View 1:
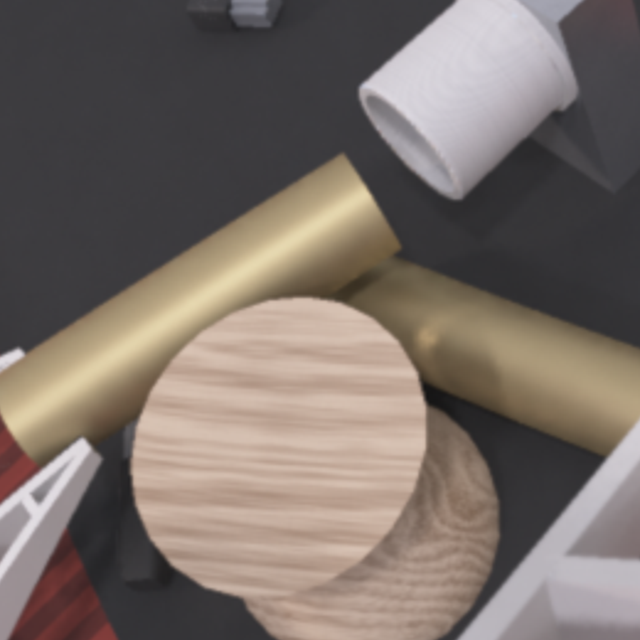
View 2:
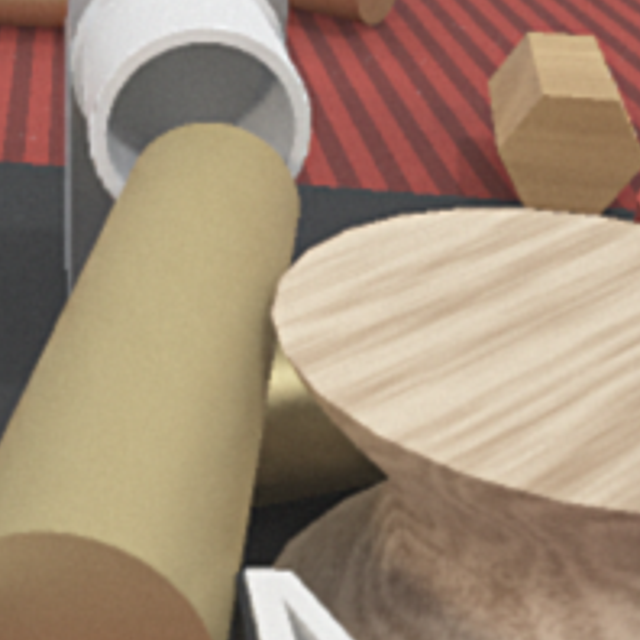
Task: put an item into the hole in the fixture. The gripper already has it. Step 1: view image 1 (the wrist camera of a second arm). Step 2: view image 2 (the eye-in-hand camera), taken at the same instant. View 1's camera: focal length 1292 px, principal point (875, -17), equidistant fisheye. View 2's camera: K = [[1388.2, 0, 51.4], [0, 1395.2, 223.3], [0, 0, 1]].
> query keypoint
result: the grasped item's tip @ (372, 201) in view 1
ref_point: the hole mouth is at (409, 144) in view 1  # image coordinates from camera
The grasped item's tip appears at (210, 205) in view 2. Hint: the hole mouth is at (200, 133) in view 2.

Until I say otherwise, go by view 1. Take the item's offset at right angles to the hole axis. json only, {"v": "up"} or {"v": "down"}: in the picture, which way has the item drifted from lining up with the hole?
{"v": "down"}

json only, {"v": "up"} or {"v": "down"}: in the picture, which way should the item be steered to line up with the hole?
{"v": "up"}

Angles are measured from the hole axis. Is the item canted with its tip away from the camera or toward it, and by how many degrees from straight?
Tip toward the camera, 9°

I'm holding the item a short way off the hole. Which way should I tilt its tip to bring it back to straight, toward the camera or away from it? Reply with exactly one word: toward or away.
away

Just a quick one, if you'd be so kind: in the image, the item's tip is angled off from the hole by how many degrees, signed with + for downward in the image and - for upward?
+11°

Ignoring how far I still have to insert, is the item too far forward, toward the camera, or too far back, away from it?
It's too far back.
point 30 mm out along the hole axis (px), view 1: (326, 221)
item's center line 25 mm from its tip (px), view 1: (292, 251)
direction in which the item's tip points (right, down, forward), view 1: [0.76, -0.49, 0.43]
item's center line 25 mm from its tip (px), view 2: (190, 269)
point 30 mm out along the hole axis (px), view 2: (222, 202)
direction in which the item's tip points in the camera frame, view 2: [0.22, -0.39, 0.89]
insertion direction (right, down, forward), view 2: [-0.02, -0.41, 0.91]
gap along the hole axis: 16.6 mm
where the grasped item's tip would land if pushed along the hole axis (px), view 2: (199, 167)
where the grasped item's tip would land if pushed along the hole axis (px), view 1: (416, 158)

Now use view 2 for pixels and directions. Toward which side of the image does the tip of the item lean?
Right

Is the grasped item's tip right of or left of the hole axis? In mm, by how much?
1.9 mm left

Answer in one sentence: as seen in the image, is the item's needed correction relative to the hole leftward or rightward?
Its needed correction is rightward.
